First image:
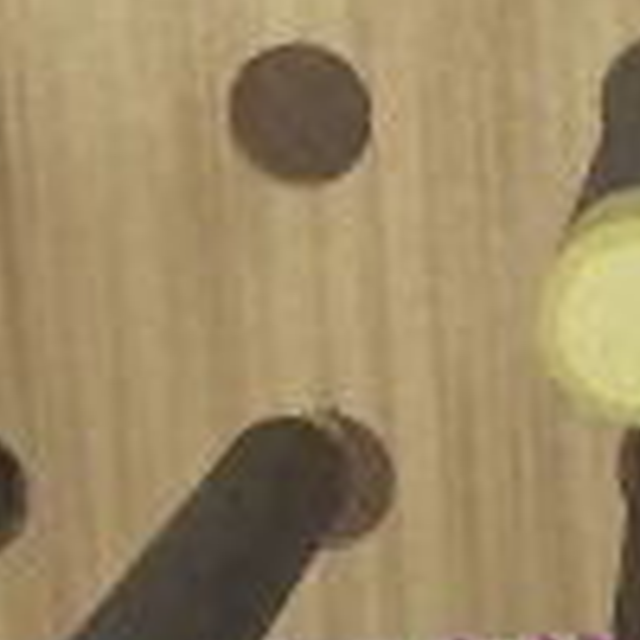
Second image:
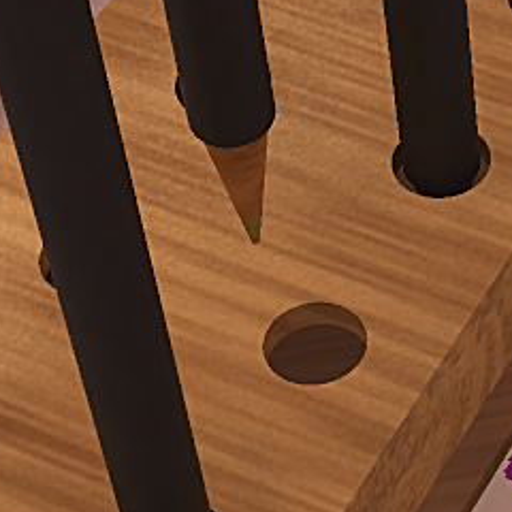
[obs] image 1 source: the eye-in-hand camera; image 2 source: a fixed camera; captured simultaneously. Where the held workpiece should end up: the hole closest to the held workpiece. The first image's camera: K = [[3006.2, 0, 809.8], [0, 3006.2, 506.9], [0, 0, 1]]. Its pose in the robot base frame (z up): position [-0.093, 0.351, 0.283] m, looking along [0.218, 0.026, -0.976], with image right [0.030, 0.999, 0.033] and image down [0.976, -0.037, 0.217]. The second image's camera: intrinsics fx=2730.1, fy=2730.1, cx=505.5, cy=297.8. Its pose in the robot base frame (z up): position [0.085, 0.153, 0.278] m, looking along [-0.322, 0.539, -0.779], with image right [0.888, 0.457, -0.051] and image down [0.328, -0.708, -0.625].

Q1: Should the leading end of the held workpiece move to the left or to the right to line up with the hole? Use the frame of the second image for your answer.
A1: right
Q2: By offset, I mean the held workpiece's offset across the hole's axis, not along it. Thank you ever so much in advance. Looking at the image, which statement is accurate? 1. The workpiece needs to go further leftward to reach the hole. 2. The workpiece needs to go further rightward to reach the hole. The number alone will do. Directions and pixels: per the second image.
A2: 2
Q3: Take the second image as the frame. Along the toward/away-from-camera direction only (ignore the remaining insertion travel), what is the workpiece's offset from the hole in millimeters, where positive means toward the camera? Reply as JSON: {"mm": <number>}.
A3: {"mm": -7.3}
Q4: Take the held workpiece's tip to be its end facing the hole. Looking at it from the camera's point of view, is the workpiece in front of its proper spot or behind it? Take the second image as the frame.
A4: behind
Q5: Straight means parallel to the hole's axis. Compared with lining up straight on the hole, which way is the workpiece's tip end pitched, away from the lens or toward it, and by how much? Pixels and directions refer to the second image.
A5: Away from the lens, 3°
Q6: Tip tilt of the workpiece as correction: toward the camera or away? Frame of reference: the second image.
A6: As correction, the tip should be tilted 3° toward the camera.
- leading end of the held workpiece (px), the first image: [333, 413]
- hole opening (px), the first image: [323, 481]
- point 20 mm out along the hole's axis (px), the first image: [293, 532]
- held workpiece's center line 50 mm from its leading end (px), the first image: [219, 573]
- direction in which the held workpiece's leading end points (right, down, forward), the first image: [0.00, -0.25, 0.97]
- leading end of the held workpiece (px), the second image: [255, 240]
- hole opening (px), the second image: [315, 343]
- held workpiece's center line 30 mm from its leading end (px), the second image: [224, 72]
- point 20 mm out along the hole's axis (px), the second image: [296, 235]
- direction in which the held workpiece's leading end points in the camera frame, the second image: [0.04, 0.59, 0.81]
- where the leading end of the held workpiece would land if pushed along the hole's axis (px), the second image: [267, 303]
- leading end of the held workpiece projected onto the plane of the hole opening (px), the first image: [349, 388]
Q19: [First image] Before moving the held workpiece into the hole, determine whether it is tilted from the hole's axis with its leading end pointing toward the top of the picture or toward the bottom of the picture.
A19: up
